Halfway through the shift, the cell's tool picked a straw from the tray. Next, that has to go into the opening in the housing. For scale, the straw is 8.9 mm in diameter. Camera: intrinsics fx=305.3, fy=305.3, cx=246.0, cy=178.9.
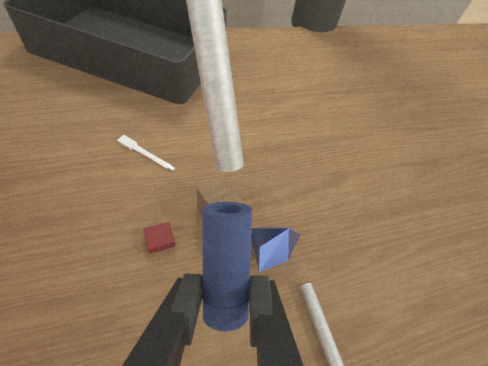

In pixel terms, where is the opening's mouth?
(227, 208)
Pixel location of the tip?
(229, 166)
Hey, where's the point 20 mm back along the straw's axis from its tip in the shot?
(220, 103)
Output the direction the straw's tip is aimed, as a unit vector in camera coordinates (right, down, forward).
[0.12, 0.90, 0.43]
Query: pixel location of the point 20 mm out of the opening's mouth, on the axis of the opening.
(228, 148)
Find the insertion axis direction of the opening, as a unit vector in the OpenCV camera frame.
[-0.03, 0.98, 0.21]
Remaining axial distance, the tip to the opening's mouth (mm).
14 mm
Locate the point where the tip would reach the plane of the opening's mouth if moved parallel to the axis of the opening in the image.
(229, 209)
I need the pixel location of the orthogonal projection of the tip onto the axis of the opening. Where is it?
(228, 165)
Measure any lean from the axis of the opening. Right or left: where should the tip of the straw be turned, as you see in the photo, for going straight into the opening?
left
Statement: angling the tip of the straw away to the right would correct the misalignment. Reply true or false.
false
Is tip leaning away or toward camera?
away
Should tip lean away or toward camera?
toward
